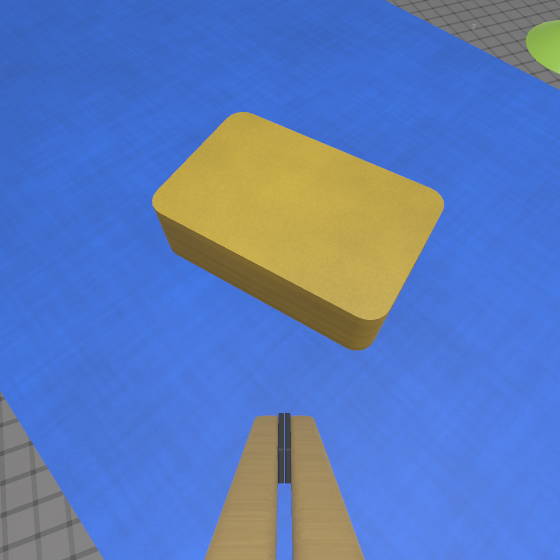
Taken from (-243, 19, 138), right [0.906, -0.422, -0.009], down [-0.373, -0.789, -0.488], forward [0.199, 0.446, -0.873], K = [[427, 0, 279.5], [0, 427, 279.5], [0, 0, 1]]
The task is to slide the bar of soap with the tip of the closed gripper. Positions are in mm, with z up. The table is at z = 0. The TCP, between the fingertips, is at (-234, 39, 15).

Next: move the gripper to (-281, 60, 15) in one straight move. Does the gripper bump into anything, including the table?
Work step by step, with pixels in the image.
Path of the gripper's tip: (284, 428) to (94, 429)
Height above the table: 15 mm to 15 mm
Nothing is in the way.
Answer: No.

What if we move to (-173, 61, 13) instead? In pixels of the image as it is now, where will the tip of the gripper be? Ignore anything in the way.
(421, 285)
